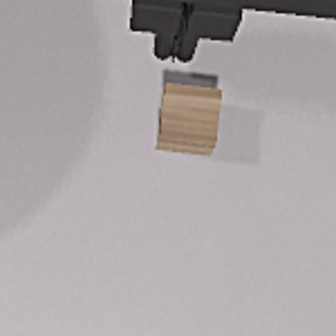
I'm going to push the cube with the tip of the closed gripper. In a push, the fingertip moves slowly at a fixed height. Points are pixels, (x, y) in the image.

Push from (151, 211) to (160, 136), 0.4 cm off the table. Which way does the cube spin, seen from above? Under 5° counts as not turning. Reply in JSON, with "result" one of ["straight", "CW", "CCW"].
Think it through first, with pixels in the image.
In the image, it goes mostly up.
The center of mass is at (188, 120). Projected to the push's height, it's at (186, 124).
The push's line passes left of the center of mass.
Pushing up, left of the center of mass, turns it clockwise.
Answer: {"result": "CW"}
